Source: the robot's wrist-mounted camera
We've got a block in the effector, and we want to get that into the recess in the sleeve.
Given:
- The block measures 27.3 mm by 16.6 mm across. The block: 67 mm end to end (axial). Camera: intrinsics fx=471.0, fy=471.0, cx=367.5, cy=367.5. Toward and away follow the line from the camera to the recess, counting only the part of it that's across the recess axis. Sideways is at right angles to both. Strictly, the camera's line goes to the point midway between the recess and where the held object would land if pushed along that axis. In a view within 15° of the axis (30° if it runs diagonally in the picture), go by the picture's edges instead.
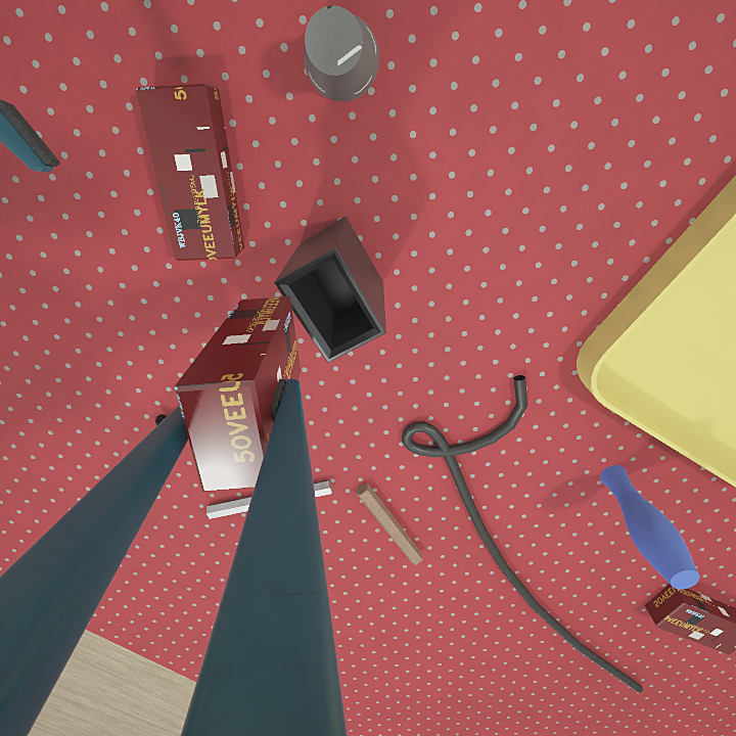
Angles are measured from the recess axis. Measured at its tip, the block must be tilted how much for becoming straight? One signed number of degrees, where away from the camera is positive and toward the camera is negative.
-4°
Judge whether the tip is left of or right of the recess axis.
Left
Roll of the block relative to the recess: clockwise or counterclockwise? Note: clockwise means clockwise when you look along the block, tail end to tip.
Clockwise
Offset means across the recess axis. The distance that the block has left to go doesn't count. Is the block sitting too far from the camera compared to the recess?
Yes
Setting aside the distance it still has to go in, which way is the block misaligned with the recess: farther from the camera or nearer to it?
Farther
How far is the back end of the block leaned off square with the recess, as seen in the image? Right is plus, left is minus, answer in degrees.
2°
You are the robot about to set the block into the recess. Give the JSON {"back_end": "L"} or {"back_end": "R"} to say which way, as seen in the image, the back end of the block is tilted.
{"back_end": "R"}
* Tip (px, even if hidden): (272, 335)
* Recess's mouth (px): (331, 308)
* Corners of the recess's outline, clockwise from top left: (287, 286), (332, 261), (373, 330), (330, 352)
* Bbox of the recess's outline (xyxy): [287, 261, 373, 352]
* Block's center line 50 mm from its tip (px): (242, 403)
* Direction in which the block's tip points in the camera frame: [-0.04, -0.41, 0.91]
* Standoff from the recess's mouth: 9.2 mm
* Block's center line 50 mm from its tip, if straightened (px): (233, 412)
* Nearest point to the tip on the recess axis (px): (329, 318)
